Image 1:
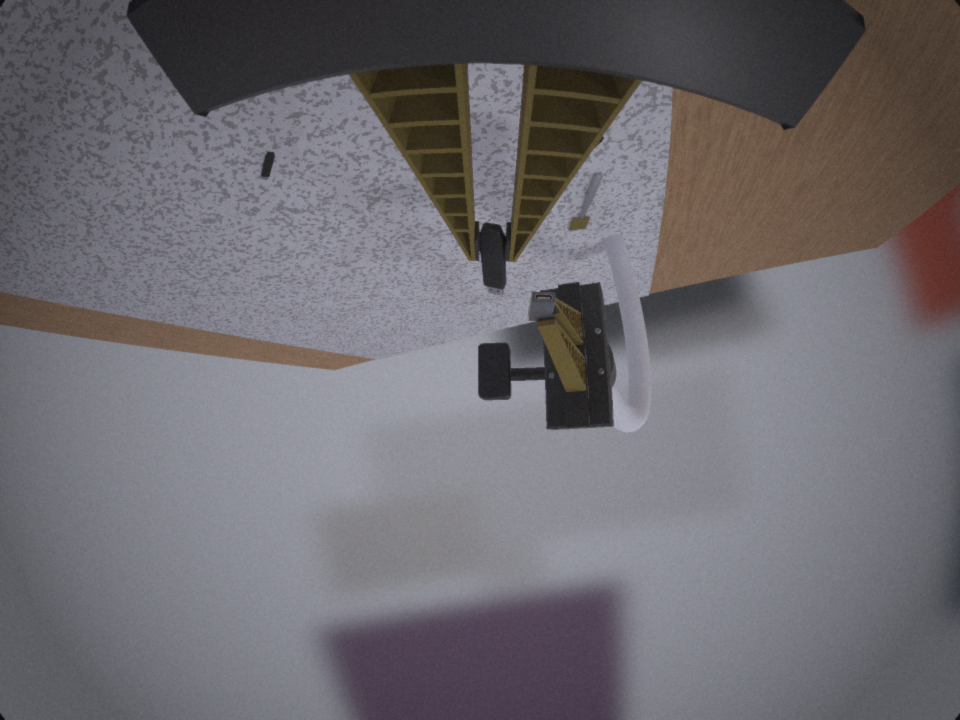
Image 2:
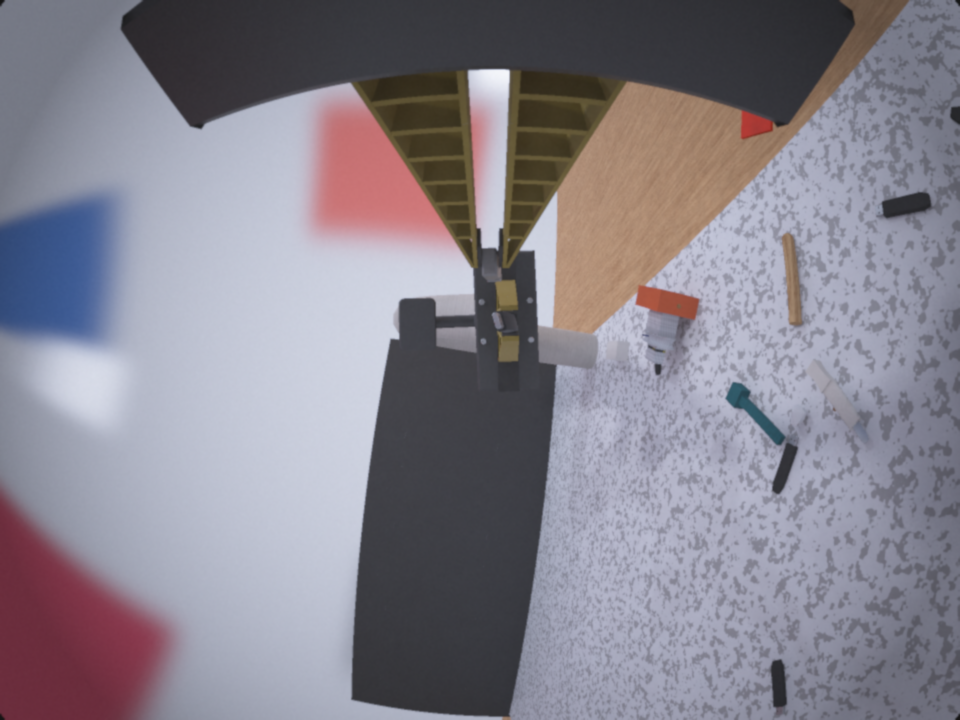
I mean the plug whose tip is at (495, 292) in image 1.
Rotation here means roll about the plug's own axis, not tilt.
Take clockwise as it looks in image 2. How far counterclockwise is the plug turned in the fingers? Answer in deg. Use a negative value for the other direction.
+15
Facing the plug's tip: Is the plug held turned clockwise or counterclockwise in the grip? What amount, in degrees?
15 deg counterclockwise
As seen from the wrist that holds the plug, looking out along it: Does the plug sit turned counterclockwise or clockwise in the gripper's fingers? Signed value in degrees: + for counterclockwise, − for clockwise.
-15
